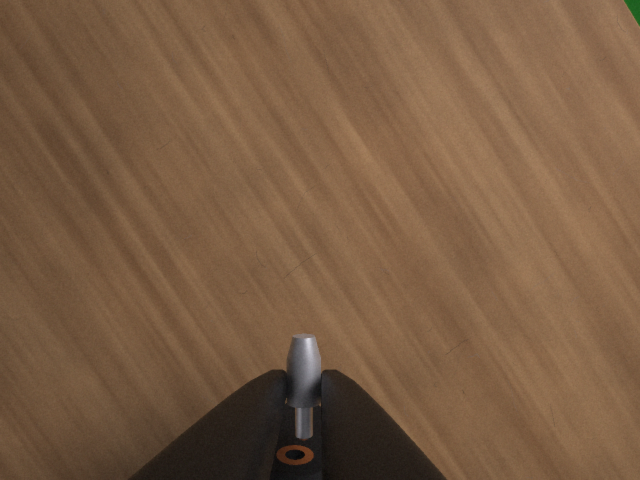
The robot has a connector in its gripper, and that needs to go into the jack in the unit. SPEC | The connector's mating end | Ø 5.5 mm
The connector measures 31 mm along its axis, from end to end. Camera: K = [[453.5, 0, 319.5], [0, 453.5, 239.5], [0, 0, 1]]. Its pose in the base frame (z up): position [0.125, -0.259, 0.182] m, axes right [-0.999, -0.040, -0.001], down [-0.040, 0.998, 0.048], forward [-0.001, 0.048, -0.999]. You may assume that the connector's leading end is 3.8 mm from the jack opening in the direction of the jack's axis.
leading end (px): [303, 437]
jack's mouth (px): [295, 454]
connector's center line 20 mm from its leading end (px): [303, 372]
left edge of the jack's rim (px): [285, 454]
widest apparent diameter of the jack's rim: 20 px
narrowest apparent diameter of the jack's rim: 10 px
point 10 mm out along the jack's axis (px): [296, 422]
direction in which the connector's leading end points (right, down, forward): [0.00, 1.00, 0.00]
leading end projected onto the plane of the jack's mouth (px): [303, 449]
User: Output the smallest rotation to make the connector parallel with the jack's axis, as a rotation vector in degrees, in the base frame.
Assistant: [-3, 0, -2]
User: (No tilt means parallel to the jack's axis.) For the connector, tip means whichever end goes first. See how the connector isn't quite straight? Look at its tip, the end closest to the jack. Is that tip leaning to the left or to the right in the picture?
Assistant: Right
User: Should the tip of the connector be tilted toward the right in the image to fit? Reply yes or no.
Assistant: no
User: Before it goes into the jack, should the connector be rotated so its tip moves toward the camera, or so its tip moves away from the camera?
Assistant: It should be rotated so its tip moves away from the camera.
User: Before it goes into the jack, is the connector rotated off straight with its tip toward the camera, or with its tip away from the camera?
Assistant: It's rotated with its tip toward the camera.
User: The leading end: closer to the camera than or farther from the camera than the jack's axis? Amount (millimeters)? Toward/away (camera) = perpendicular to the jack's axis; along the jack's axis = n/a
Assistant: 3 mm farther
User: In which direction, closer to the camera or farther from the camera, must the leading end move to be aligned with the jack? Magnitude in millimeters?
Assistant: 3 mm closer
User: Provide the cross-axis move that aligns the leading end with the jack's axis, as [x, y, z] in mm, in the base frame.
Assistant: [2.4, 0.0, 3.2]
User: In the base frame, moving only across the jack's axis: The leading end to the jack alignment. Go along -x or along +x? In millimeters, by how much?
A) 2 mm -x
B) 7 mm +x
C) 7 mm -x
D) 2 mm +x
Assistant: D
